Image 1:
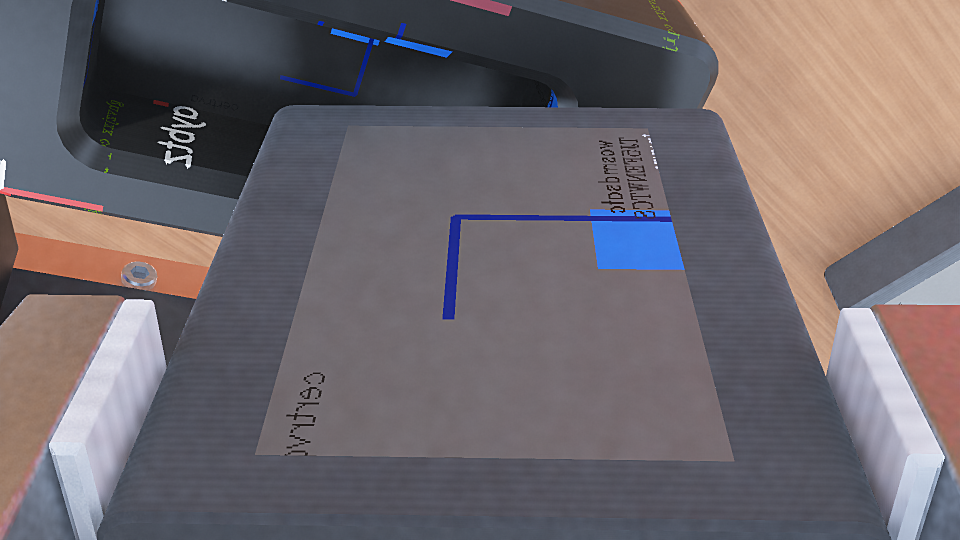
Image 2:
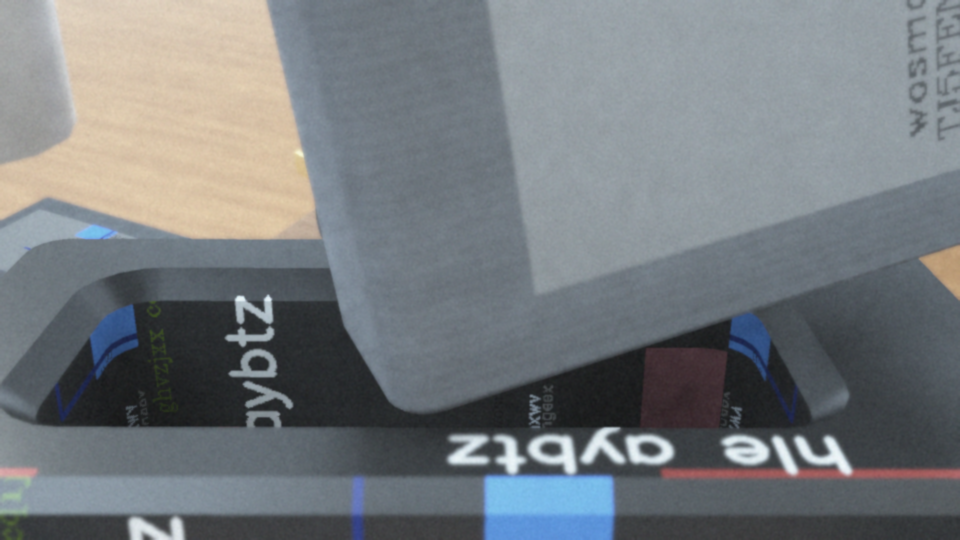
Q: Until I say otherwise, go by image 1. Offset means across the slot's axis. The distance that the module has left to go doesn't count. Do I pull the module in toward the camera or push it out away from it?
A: Pull it in toward the camera, 7 mm.
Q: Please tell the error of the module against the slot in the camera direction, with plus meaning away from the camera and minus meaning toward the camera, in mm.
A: +7 mm
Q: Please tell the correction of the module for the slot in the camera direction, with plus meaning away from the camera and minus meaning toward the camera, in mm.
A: -7 mm
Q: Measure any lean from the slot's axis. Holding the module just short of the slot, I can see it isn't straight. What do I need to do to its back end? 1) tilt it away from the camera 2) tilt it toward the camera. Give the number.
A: 1
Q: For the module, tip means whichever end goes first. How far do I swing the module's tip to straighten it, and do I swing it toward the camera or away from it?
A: 6°, toward the camera
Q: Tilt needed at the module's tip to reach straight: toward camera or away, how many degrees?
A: Toward, 6°
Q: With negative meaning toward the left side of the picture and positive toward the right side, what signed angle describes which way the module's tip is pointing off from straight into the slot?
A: +8°
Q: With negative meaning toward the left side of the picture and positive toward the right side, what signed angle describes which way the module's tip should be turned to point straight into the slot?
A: -8°
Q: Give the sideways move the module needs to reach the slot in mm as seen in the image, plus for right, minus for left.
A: -16 mm
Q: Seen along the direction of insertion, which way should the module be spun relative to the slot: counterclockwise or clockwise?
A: It should be spun clockwise.
